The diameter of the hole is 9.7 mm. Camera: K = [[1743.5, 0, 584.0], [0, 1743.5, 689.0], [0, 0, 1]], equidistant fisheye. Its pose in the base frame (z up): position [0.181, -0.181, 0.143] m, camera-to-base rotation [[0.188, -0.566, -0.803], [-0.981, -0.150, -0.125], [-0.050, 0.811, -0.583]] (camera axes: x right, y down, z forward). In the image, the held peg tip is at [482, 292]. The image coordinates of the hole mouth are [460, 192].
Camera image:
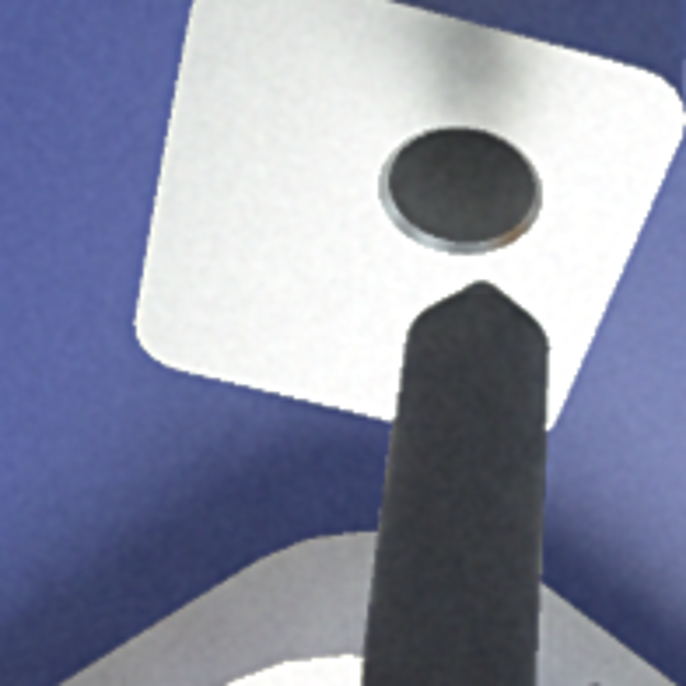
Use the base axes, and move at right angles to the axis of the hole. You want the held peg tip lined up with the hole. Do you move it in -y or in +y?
+y

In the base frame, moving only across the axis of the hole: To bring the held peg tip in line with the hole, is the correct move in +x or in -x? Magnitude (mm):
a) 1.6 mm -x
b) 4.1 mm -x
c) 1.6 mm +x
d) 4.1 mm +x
d

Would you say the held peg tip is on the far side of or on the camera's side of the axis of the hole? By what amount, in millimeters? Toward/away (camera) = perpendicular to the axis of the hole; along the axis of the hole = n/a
4.2 mm to the far side

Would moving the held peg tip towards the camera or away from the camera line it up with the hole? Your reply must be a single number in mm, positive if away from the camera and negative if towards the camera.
-4.2

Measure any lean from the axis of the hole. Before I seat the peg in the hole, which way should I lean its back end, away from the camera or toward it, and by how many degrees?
Away from the camera, by 1.7 degrees.

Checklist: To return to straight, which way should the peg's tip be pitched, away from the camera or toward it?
The tip should be pitched 1.7° toward the camera.

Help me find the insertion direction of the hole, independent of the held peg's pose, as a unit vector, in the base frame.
[0.00, 0.00, -1.00]

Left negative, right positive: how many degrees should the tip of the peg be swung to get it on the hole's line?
1.5°

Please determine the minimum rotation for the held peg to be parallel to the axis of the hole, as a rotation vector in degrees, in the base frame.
[-1, -2, 0]
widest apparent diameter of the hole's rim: 148 px
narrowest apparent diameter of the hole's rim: 114 px
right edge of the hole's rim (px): [533, 203]
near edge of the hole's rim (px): [469, 134]
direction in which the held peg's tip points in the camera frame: [0.02, -0.80, 0.60]
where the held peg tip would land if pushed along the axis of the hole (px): [489, 245]
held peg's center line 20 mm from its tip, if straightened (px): [452, 521]
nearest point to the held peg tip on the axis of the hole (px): [452, 239]
